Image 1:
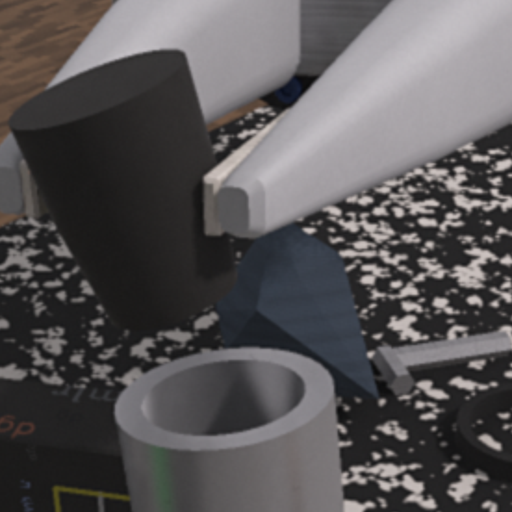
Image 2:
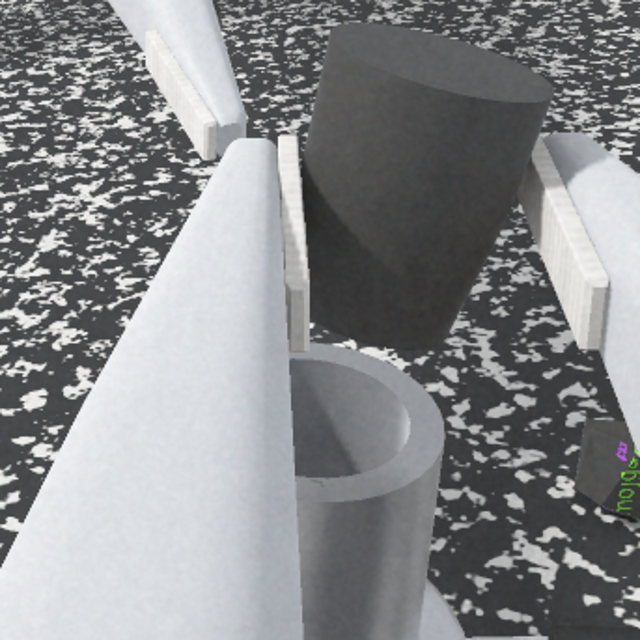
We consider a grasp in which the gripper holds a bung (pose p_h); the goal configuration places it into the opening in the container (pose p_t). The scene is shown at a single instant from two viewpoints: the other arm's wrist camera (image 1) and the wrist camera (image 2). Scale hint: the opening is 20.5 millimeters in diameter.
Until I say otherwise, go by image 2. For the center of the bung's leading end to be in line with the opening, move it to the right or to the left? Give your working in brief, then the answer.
Leading end at (367, 307), opening at (309, 414)
Gap along the axis ≈ 13.0 mm
Pushed straight in, it lands at (357, 416)
Its miss has a component of 47.7 px to the right
Scale that way ≈ 9.84 px/mm
Offset = 47.7 / 9.84 = 4.8 mm
So: Left
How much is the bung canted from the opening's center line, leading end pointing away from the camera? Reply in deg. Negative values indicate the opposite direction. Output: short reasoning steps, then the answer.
If it were straight, the bung would be seen about 60° from end-on
It's seen about 66° from end-on
Its rear end leans 66 - 60 = 6° further from the camera, so its leading end points nearer to the camera
So: -6
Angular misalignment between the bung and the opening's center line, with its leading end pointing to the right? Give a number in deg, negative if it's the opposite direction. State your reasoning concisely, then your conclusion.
Leading end at (367, 307)
20 mm back along its center line: (423, 120)
If it were straight, that would be at (386, 120)
The difference has a component of 37.5 px to the right
At about 10.85 px/mm, that's 37.5 / 10.85 = 3.5 mm
Its rear end leans asin(3.5 / 20) = 10° that way, so its leading end points to the left
So: -10
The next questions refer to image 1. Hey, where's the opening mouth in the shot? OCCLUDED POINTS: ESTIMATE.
(223, 396)
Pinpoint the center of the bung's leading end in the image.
(173, 296)
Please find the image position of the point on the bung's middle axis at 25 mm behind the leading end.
(99, 97)
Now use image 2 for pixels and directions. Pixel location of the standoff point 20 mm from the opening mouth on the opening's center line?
(323, 241)
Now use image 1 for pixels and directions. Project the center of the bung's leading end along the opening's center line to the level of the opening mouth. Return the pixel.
(187, 393)
